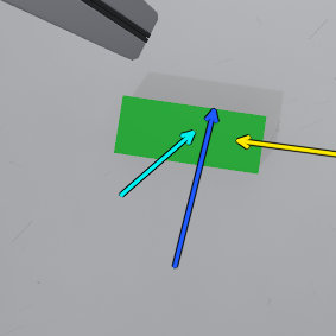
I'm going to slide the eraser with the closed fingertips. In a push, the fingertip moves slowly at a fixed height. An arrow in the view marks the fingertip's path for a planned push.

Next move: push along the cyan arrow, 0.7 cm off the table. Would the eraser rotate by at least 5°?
Yes.
